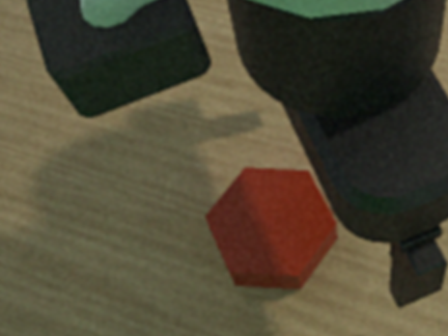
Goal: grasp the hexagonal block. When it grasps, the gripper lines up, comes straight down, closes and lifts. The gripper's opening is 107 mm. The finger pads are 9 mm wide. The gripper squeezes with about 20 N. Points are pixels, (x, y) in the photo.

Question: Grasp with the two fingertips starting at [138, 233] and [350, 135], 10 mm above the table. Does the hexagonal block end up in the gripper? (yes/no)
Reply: no
